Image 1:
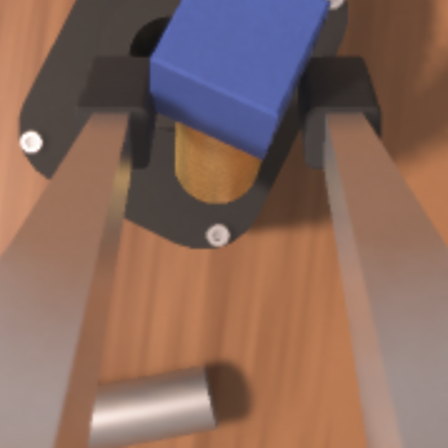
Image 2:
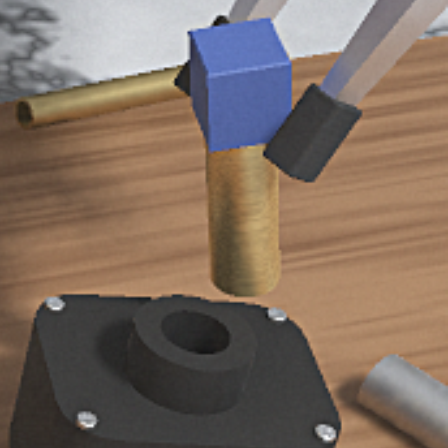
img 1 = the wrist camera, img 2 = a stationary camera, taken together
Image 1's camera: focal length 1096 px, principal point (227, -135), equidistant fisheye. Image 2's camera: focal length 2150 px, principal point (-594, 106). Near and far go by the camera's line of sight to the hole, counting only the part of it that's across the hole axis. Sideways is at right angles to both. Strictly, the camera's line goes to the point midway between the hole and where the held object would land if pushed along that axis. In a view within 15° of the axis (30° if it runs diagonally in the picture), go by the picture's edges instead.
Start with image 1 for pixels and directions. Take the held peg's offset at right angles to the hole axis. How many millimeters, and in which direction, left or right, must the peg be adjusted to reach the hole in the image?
9.1 mm, left
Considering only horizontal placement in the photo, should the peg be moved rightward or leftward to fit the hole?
It should be moved leftward.
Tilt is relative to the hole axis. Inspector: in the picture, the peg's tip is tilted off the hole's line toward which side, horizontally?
Left
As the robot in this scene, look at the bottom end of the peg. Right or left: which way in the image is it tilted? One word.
left
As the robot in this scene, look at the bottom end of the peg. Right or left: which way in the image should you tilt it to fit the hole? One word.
right
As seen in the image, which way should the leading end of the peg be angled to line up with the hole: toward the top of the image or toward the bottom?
top
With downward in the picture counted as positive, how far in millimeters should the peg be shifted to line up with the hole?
-20.7 mm
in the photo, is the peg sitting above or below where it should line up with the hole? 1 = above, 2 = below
2
